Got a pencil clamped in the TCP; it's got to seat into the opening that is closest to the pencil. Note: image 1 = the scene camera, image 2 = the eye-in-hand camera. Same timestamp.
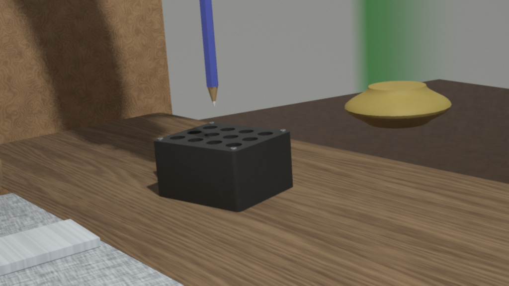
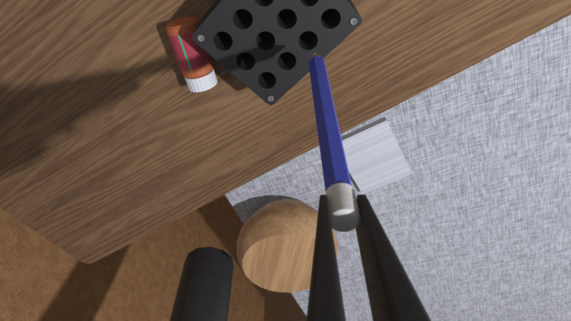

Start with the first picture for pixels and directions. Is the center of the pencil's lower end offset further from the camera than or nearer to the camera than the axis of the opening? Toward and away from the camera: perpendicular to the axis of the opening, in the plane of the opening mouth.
nearer

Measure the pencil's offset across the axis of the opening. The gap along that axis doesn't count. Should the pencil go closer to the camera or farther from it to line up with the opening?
Farther

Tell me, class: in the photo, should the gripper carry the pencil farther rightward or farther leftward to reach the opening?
It should carry it farther leftward.

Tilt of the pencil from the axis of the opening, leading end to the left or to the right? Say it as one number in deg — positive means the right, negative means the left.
0

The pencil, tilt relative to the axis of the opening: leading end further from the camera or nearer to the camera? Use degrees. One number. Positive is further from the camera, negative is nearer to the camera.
0

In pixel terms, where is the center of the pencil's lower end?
(214, 106)

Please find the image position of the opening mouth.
(214, 142)

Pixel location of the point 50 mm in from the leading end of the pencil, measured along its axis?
(209, 45)

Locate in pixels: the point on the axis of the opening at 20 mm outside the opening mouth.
(212, 119)

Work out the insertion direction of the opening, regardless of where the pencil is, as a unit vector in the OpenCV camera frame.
[0.06, 0.97, 0.24]

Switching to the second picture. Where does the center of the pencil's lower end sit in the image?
(314, 53)

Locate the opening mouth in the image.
(308, 40)

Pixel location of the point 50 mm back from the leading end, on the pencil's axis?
(321, 88)

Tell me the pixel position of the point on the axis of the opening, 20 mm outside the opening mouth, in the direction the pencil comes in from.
(309, 50)

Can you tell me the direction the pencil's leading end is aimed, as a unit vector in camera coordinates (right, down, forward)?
[-0.01, -0.59, 0.81]

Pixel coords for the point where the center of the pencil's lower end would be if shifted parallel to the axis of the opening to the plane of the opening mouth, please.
(311, 37)

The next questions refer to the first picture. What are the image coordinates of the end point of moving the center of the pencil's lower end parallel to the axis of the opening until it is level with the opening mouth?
(217, 142)
